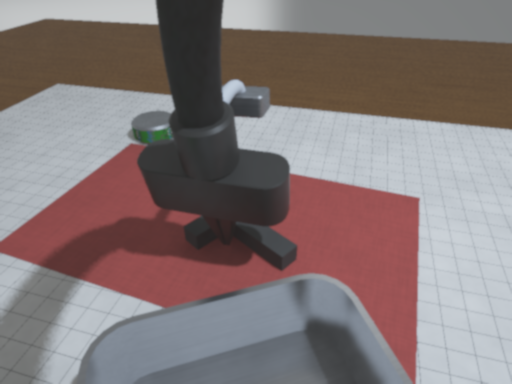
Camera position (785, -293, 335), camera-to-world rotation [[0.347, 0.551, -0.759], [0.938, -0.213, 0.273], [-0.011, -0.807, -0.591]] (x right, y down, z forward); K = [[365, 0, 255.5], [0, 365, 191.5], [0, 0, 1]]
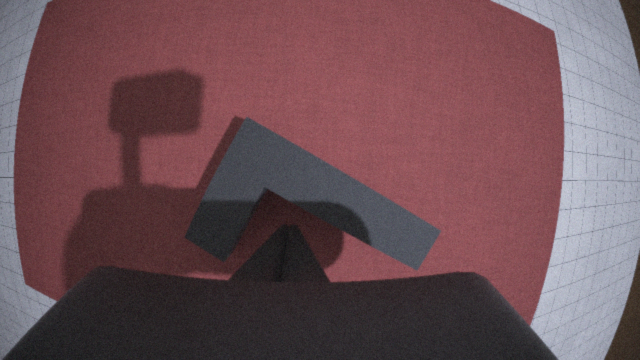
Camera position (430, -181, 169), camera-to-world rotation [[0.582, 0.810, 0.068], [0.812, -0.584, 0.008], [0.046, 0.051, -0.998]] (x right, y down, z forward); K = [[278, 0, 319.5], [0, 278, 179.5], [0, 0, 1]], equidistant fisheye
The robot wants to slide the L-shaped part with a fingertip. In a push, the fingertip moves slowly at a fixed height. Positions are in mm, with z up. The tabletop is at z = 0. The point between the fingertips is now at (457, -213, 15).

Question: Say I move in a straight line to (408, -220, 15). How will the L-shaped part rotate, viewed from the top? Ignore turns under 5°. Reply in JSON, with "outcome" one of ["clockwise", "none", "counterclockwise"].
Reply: {"outcome": "clockwise"}
